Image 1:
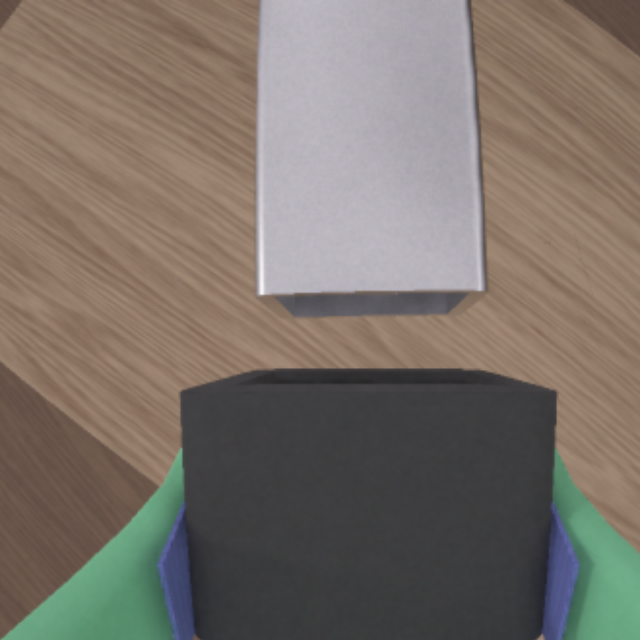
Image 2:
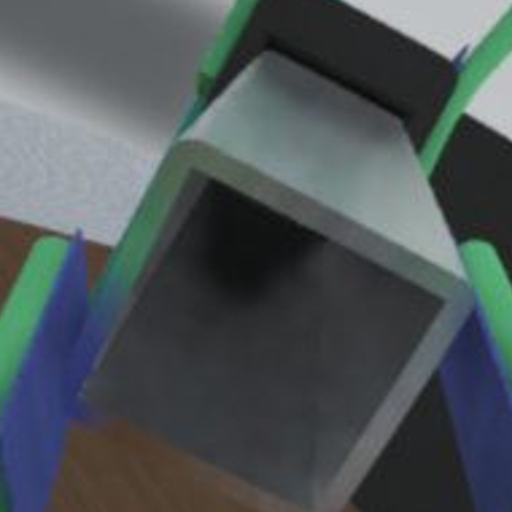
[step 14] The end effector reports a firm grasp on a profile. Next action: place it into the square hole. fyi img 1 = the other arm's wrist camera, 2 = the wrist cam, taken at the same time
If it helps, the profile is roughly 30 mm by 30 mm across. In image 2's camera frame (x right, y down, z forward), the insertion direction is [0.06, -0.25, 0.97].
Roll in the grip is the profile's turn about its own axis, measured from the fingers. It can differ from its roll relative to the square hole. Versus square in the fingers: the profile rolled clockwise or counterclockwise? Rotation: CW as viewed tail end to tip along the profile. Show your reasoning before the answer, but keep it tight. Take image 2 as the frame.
Across its tip, its midline runs from (226, 117) to (368, 192)
Square in the fingers, that would run from (217, 153) to (378, 157)
So it's rolled about 27° clockwise
Answer: clockwise
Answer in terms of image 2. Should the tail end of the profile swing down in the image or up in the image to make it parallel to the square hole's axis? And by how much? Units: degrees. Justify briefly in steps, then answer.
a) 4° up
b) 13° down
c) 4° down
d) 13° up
Tip at (297, 154)
50 mm back along its center line: (283, 224)
If it were straight, that would be at (289, 197)
The difference has a component of 27.7 px down in the image
At about 7.31 px/mm, that's 27.7 / 7.31 = 3.8 mm
Its tail end leans asin(3.8 / 50) = 4° that way, so its tip points up in the image
Answer: a
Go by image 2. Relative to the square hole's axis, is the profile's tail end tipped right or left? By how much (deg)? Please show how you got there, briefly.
Tip at (297, 154)
50 mm back along its center line: (283, 224)
If it were straight, that would be at (289, 197)
The difference has a component of 5.9 px left
At about 7.43 px/mm, that's 5.9 / 7.43 = 0.8 mm
Its tail end leans asin(0.8 / 50) = 1° that way, so its tip points right
Answer: left, 1°
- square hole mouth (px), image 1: (372, 376)
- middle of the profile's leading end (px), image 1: (371, 305)
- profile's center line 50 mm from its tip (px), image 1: (364, 10)
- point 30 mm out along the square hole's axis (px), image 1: (372, 174)
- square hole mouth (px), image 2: (300, 145)
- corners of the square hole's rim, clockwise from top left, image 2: (266, 38), (407, 114), (332, 251), (194, 178)
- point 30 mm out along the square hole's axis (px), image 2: (296, 164)
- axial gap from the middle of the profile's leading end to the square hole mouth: 10.3 mm
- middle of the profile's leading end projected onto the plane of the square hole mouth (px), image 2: (299, 148)
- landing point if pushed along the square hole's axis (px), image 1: (371, 376)
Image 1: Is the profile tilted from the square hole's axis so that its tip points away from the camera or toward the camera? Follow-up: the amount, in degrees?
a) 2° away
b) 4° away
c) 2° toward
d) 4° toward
d
